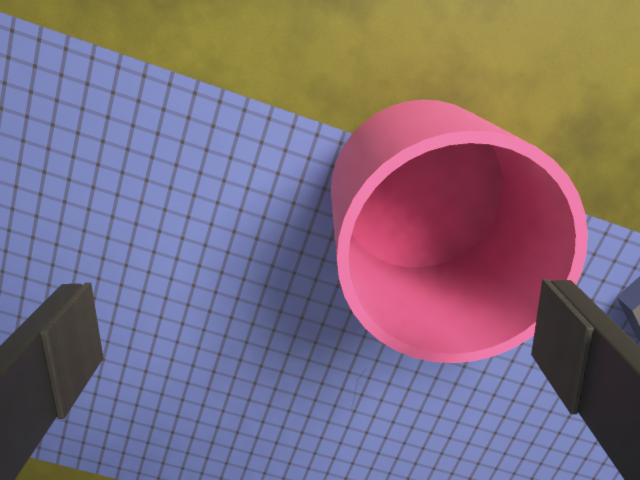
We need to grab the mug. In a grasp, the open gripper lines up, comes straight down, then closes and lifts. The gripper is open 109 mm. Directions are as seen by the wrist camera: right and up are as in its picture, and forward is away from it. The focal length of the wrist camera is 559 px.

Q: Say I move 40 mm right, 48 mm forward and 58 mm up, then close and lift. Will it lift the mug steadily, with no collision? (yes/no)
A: no

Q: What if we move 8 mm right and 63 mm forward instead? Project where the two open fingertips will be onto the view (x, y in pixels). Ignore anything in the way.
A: (189, 295) and (491, 293)

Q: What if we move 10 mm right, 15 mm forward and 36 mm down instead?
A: (156, 442) and (551, 439)

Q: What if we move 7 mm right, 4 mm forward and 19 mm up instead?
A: (131, 244) and (555, 241)

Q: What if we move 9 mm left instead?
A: (61, 320) and (499, 317)

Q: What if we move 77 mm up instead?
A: (98, 12) and (535, 10)

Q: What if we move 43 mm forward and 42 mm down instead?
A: (150, 430) and (485, 427)

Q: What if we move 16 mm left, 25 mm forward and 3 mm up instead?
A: (75, 298) and (447, 295)
